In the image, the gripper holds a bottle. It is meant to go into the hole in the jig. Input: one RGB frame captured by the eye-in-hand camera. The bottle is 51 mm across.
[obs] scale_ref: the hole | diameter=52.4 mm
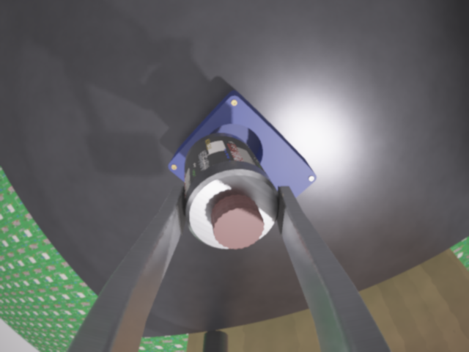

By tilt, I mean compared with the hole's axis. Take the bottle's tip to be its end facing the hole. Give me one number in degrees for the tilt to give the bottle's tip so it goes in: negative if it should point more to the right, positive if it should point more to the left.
-10.6°
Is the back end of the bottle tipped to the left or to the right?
right
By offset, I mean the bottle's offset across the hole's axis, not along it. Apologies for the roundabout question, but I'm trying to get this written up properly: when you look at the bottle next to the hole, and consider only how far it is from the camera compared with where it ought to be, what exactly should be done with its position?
Move it farther from the camera
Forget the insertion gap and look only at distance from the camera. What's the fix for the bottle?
Move it away from the camera.
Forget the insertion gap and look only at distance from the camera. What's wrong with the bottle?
Too close to the camera.
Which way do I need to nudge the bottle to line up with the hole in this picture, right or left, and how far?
Right, 10.2 mm
